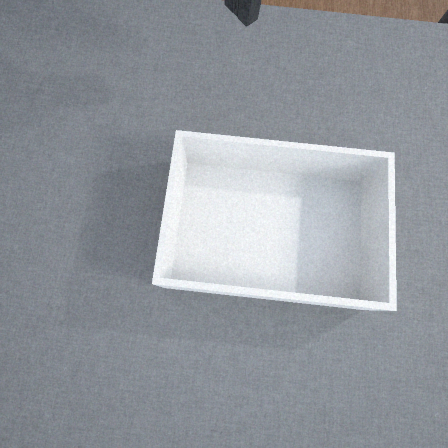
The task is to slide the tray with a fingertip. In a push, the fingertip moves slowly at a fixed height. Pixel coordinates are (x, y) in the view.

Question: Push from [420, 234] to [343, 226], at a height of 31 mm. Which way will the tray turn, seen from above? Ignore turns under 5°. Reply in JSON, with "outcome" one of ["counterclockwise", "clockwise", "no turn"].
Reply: {"outcome": "no turn"}

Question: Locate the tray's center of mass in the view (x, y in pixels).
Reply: [272, 225]
